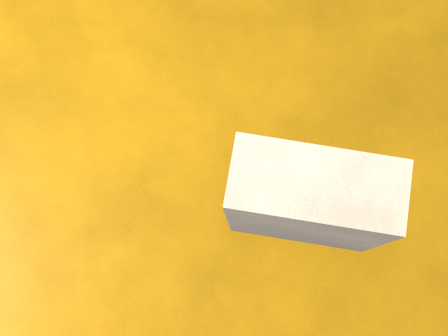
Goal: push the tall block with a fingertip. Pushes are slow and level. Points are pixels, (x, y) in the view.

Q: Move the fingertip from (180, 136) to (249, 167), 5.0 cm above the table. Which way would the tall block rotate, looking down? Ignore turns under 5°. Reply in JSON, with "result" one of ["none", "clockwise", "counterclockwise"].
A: {"result": "none"}
